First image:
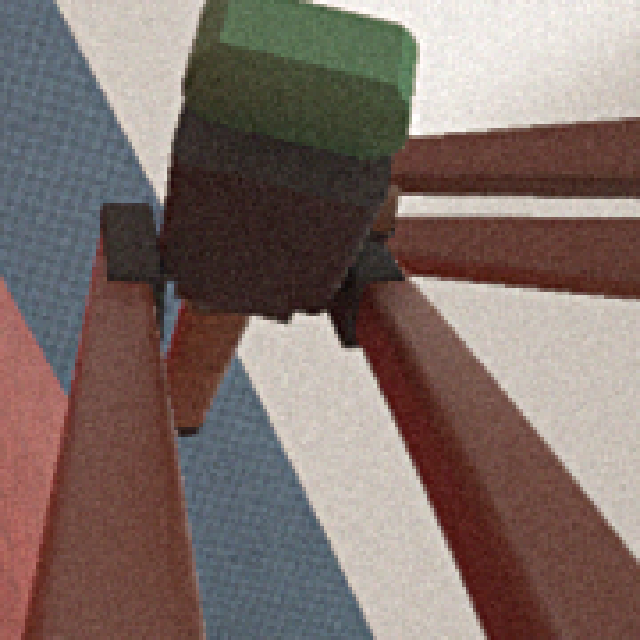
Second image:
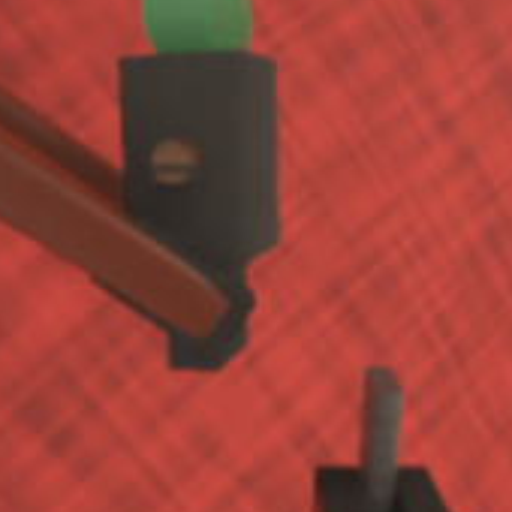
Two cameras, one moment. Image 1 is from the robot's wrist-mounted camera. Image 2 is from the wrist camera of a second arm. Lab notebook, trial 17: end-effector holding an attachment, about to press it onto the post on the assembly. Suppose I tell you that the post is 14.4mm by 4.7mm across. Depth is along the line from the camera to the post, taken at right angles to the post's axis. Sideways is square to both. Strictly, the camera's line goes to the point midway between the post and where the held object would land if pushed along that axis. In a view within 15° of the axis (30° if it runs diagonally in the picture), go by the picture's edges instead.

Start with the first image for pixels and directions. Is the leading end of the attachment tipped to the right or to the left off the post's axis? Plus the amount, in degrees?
1° right
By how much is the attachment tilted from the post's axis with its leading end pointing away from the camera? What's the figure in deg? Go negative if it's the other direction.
2
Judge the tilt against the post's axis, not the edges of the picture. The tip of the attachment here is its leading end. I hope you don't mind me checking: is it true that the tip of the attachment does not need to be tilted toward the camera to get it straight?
No
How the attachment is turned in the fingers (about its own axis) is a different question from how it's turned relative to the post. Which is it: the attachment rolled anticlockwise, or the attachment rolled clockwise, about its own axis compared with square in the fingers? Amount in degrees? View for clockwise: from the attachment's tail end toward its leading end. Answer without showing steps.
16° clockwise
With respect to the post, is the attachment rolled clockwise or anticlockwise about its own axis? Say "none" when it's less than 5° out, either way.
clockwise
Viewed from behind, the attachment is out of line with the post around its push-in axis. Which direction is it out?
Clockwise
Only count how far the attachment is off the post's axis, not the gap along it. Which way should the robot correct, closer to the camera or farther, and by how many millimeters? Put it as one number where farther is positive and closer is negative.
+29.3 mm
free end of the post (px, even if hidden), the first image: (278, 137)
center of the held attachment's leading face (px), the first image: (237, 286)
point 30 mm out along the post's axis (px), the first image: (315, 25)
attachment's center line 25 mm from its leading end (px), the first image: (260, 211)
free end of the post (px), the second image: (383, 378)
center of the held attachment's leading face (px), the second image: (210, 356)
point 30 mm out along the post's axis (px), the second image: (394, 191)
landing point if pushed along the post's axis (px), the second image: (210, 359)
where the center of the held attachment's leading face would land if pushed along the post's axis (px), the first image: (236, 287)
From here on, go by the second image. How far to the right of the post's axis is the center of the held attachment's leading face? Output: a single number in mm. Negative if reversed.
-28.5
